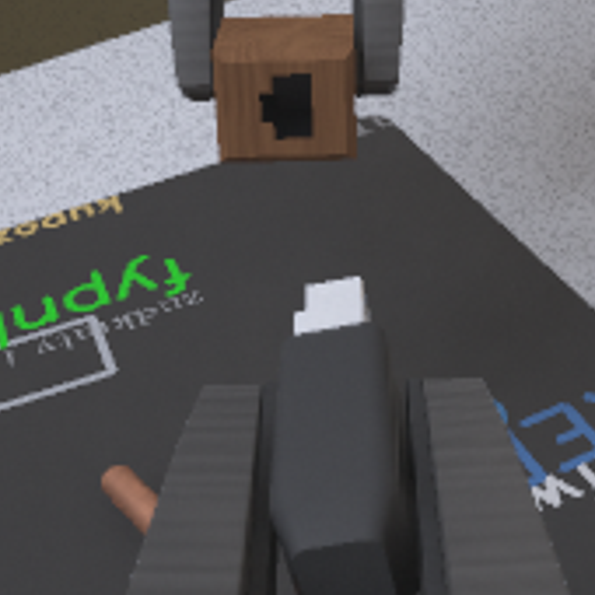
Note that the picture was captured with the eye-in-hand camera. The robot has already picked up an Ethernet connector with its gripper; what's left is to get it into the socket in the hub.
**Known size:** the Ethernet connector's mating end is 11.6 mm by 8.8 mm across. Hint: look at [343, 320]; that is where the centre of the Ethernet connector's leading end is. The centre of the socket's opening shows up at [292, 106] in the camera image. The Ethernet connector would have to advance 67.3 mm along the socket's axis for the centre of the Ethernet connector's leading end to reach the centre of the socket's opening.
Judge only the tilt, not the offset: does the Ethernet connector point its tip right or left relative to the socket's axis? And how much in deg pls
0.0°

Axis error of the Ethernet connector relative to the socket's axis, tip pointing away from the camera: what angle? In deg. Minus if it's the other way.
0.0

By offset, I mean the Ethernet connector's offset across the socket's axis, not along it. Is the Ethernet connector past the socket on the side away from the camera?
Yes

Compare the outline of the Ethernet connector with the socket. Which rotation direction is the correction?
Clockwise

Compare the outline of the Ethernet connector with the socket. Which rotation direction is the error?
Counterclockwise
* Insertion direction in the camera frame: [-0.02, -0.24, 0.97]
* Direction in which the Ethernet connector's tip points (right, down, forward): [-0.02, -0.24, 0.97]
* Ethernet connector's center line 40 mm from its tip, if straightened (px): [346, 523]
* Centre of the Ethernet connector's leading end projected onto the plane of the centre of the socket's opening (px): [340, 130]
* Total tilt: 0.0°
